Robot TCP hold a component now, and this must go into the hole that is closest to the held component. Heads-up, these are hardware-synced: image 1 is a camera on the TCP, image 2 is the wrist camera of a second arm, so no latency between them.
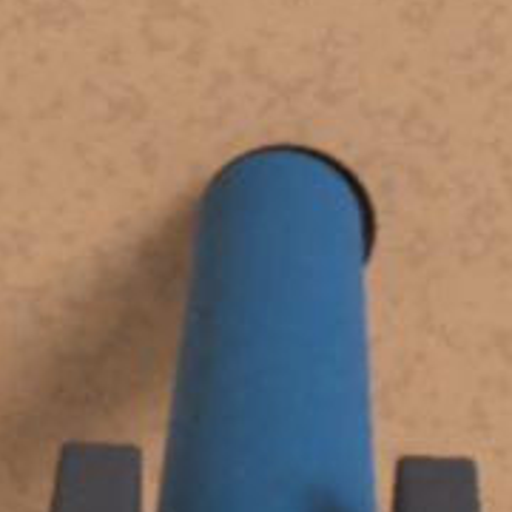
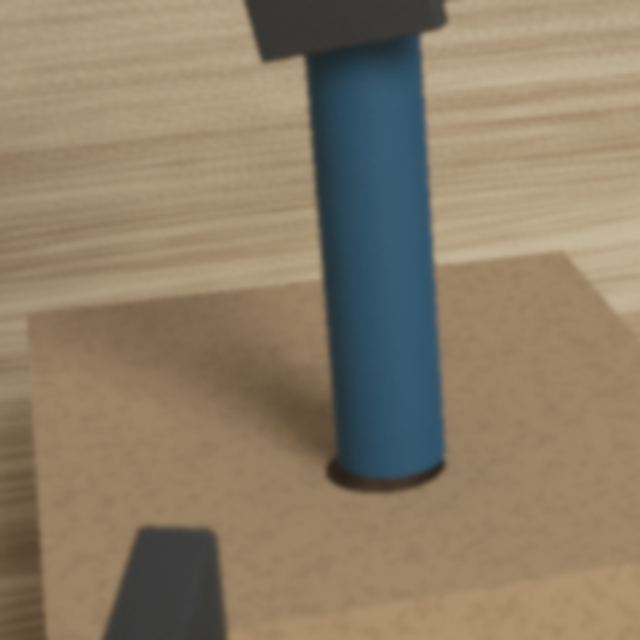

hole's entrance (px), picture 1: [285, 228]
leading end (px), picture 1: [278, 227]
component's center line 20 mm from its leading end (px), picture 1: [272, 359]
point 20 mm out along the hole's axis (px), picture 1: [281, 358]
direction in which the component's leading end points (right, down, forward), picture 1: [0.00, -0.42, 0.91]
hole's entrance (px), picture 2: [385, 466]
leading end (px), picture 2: [391, 453]
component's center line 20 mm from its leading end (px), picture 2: [379, 279]
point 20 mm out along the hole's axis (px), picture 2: [372, 293]
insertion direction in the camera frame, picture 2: [0.02, 0.92, 0.38]
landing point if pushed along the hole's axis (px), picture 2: [392, 465]
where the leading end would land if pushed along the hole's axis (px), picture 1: [278, 220]
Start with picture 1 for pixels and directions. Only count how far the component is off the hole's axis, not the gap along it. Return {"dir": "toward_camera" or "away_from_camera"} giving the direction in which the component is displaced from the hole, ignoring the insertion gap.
{"dir": "toward_camera"}
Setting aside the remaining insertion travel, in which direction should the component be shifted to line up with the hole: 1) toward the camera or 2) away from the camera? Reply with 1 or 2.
2
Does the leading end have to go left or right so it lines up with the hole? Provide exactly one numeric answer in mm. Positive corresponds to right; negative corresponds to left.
+0.5
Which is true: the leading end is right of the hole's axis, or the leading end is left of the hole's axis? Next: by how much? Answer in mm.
0.5 mm left
